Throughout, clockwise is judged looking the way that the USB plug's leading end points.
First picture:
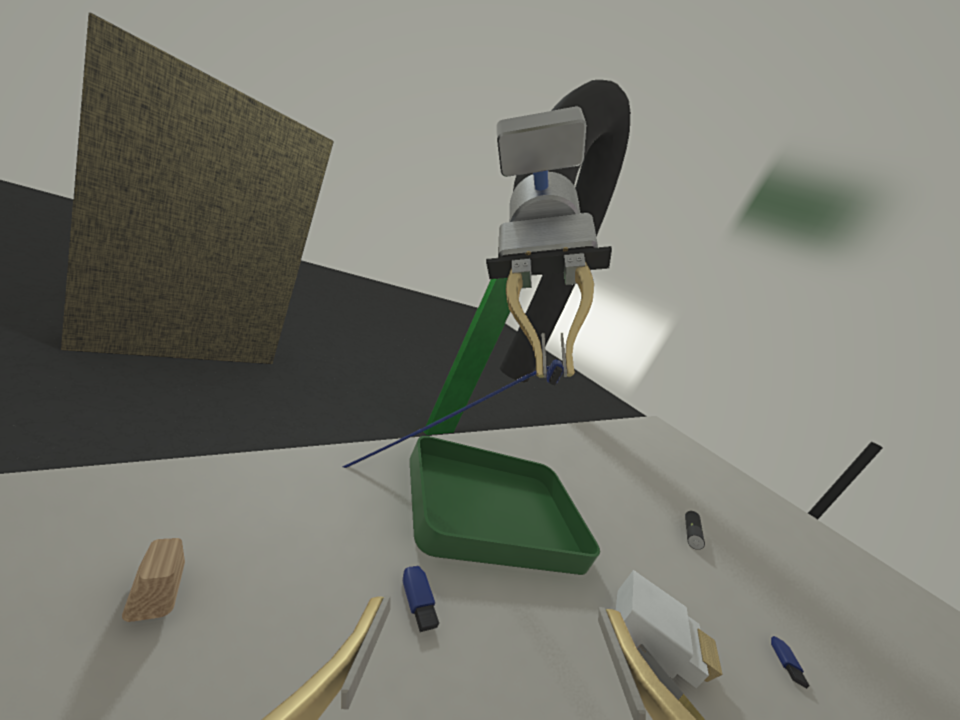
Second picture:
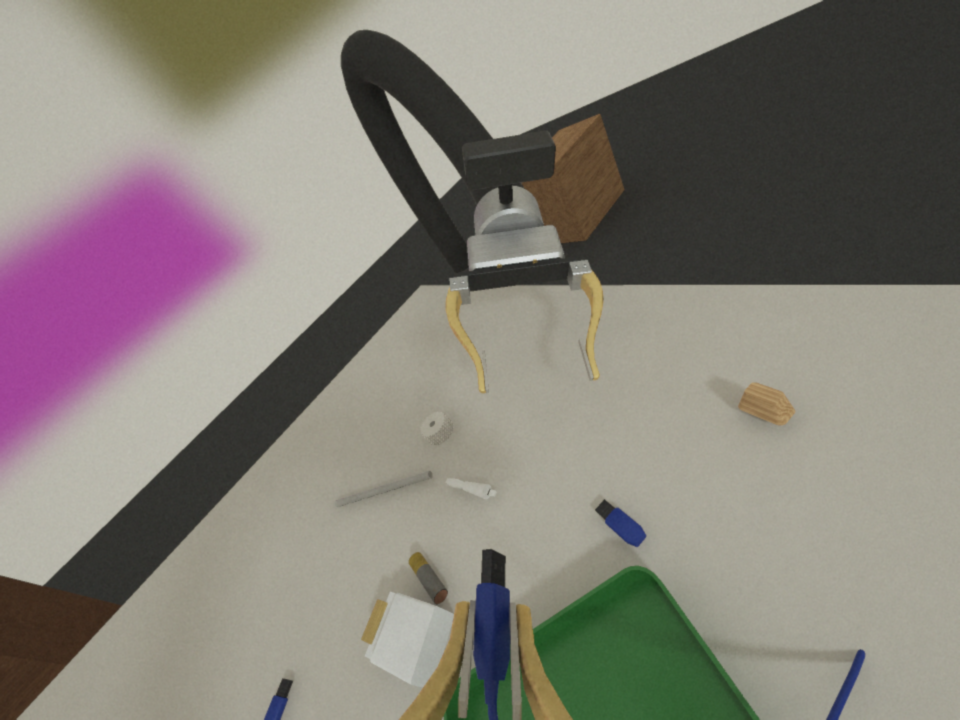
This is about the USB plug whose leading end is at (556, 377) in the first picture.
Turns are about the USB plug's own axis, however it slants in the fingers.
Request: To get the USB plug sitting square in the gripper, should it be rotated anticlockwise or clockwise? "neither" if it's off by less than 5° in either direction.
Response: Clockwise
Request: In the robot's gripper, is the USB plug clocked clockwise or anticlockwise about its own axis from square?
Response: Anticlockwise
